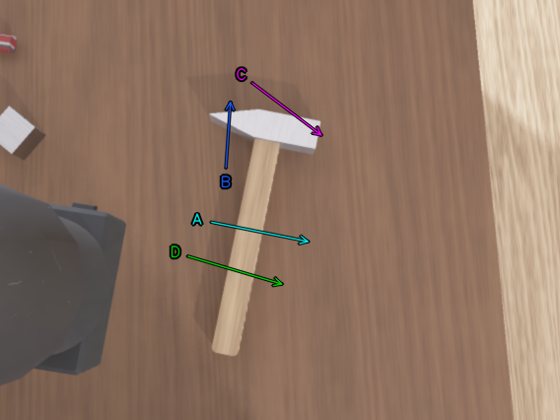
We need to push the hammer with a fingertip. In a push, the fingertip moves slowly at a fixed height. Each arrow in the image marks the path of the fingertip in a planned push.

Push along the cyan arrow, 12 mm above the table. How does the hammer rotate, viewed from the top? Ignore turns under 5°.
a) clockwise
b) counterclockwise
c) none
b
